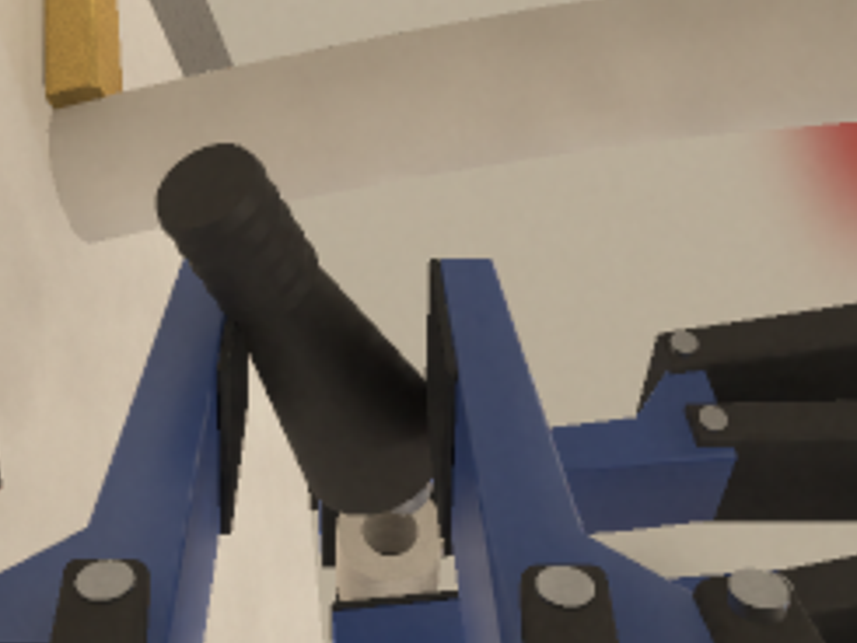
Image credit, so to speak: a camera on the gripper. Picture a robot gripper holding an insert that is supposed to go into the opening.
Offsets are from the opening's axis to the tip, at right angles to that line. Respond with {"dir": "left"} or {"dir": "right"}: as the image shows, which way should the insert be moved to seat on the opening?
{"dir": "left"}
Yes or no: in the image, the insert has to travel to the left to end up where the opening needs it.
Yes
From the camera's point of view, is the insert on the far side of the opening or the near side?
The near side
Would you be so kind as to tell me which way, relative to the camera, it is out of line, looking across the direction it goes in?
Toward the camera
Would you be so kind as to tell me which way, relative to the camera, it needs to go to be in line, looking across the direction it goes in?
Away from the camera
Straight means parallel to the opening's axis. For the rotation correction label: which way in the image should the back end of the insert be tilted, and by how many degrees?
Right, 21°
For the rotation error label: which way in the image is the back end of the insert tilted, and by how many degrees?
Left, 21°
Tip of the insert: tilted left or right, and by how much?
Right by 21°
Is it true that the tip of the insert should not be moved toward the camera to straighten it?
No
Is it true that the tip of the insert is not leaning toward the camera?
Yes
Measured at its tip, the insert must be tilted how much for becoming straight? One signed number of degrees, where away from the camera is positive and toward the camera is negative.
-3°
